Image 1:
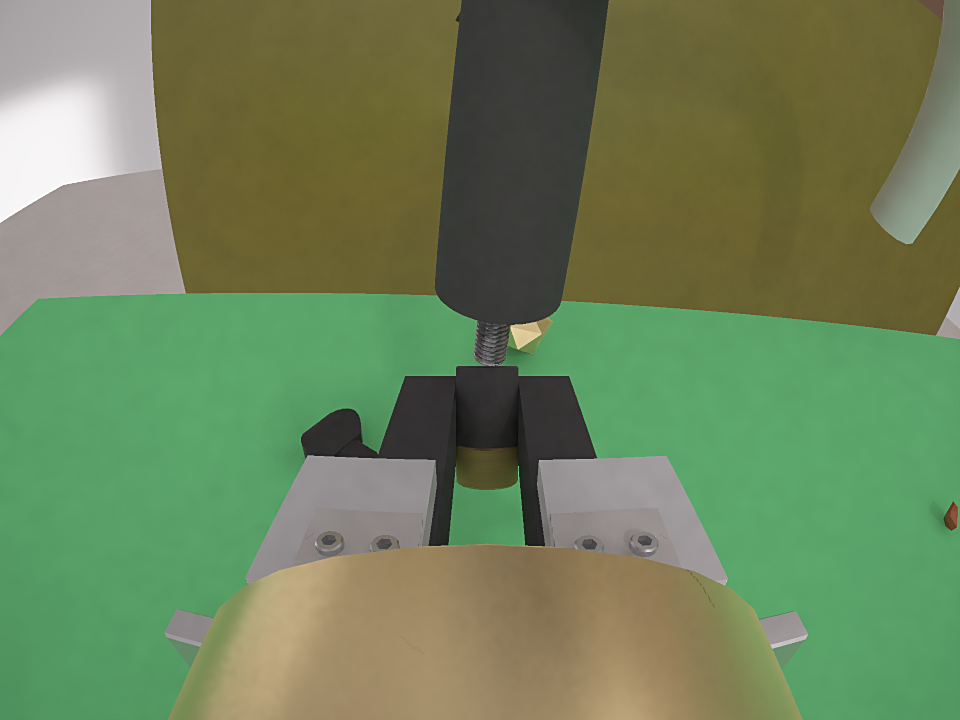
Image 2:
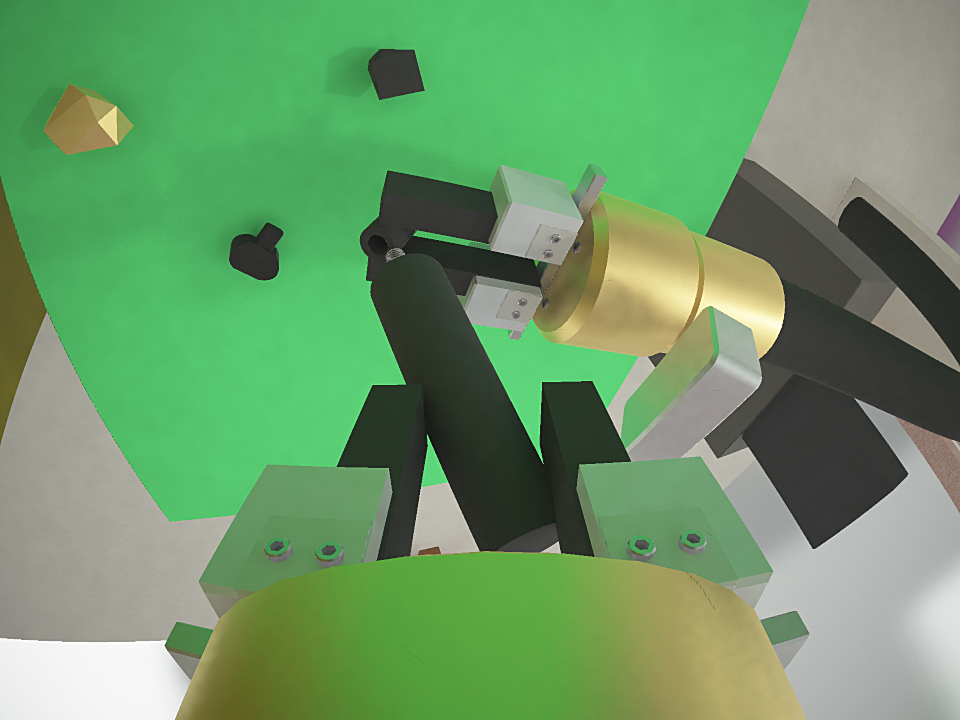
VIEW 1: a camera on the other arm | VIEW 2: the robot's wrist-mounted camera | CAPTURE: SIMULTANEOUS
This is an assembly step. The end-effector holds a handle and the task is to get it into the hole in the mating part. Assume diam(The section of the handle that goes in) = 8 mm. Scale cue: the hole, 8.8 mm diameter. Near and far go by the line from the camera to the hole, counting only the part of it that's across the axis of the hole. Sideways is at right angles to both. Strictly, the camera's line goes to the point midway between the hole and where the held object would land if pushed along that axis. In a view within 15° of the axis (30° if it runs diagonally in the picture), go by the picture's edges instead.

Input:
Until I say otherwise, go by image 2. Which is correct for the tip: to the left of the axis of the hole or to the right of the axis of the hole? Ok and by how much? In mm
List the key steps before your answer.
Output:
Tip at [394, 256], hole at [377, 245]
Gap along the axis ≈ 2.4 mm
Pushed straight in, it lands at [397, 253]
Its miss has a component of 20.1 px to the right
Scale that way ≈ 2.53 px/mm
Offset = 20.1 / 2.53 = 7.9 mm
Answer: Right, 7.9 mm
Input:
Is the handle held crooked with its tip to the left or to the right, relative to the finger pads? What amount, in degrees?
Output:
Left, 21°
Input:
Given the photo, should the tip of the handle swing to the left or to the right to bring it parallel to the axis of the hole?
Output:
Right
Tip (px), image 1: [489, 356]
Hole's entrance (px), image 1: [487, 366]
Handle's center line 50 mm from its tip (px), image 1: [516, 148]
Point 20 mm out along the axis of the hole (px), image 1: [487, 289]
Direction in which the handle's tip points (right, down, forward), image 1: [-0.09, 0.77, 0.63]
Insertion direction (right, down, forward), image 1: [0.00, 1.00, 0.00]
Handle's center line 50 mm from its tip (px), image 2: [435, 345]
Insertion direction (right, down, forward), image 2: [0.29, -0.65, 0.70]
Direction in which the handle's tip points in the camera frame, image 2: [-0.38, -0.71, 0.60]
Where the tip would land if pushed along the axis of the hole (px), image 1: [489, 366]
